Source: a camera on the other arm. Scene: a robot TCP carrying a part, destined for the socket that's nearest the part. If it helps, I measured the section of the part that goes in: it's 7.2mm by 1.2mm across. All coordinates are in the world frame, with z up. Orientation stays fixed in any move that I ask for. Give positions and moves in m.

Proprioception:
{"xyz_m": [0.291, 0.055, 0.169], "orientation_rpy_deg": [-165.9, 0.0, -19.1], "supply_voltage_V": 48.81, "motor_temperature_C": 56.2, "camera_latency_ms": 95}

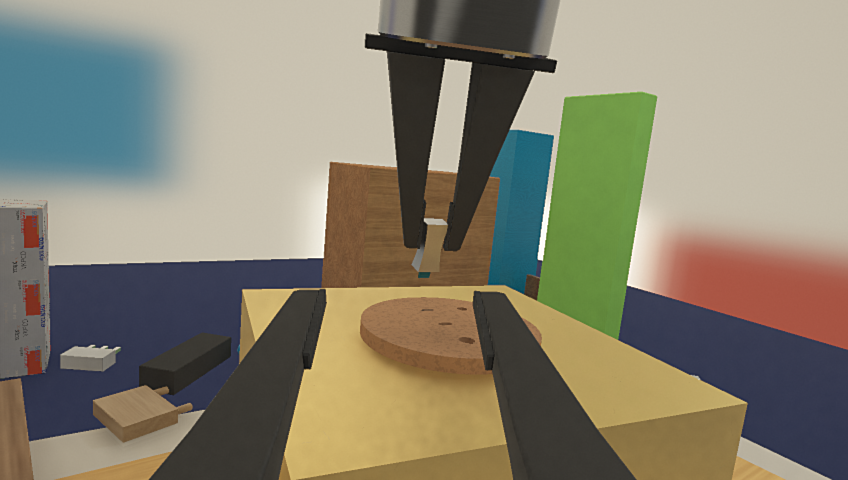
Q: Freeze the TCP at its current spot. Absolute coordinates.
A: [0.291, 0.055, 0.169]
